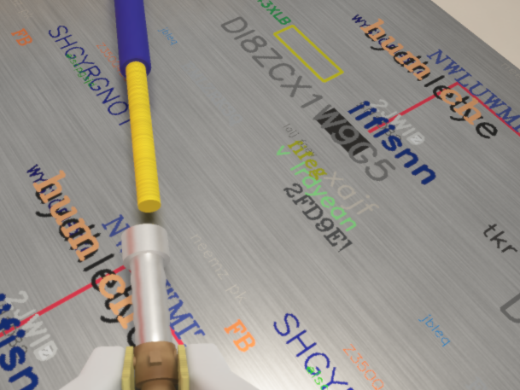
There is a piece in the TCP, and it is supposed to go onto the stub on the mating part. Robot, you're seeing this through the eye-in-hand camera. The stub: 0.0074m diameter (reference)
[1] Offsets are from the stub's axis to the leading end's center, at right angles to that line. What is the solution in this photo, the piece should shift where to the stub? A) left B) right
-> B
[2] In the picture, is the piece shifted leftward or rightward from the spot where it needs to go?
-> It's shifted leftward.
